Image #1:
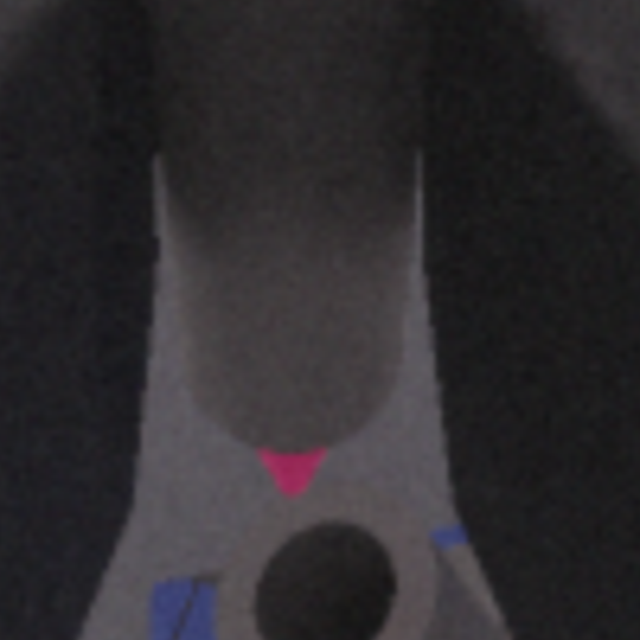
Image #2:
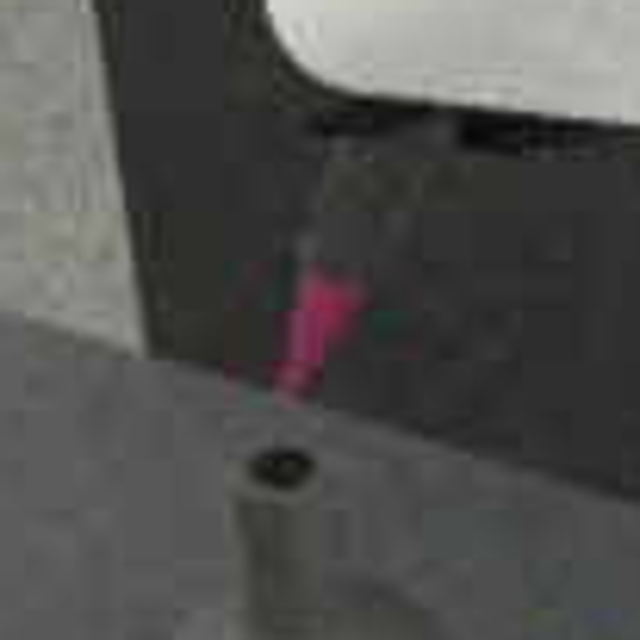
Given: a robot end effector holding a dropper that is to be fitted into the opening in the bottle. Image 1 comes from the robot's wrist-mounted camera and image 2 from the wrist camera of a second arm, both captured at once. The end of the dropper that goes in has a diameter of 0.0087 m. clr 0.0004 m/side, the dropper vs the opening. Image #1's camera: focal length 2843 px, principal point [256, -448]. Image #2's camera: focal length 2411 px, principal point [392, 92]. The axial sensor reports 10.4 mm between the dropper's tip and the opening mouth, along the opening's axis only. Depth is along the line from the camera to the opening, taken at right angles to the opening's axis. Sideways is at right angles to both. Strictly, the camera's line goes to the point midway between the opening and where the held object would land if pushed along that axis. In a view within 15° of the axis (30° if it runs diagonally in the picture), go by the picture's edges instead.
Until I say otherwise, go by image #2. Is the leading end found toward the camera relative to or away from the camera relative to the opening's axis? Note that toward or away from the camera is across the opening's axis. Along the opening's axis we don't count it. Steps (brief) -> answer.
Image #2: leading end at [284, 395], opening at [283, 467]
Image #1: leading end at [292, 481], opening at [324, 594]
Let g be the gap along the axis, d the offset away from image #2's camera, and s the offset to the right in image #2
s ≈ 1.4 mm
In image #2 it looks 9.8 mm out along the axis: 0.79 g + 0.61 d = 9.8
In image #1 it looks 2.8 mm across the axis (right is positive): 0.75 d + 0.66 s = 2.8
Solving: g = 10.5 mm, d = 2.5 mm
Answer: away
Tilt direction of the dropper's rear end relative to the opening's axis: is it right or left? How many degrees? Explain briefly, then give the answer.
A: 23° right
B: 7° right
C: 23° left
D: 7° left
Leading end at [284, 395]
30 mm back along its center line: [354, 230]
If it were straight, that would be at [262, 211]
The difference has a component of 88.2 px right
At about 7.6 px/mm, that's 88.2 / 7.6 = 11.6 mm
Its rear end leans asin(11.6 / 30) = 23° that way, so its leading end points left
Answer: A
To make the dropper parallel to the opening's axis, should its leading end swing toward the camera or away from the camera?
toward
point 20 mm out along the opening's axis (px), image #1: [201, 445]
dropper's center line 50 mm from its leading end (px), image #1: [289, 154]
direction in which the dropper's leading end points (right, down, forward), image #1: [0.01, 0.57, 0.82]
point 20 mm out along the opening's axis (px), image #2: [268, 350]
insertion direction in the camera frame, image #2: [0.08, 0.87, 0.48]
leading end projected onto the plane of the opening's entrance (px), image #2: [292, 455]
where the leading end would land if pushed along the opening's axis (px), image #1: [352, 557]
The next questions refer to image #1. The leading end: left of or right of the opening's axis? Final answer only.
right
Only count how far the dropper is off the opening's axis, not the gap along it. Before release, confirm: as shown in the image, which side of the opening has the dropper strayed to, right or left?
Right
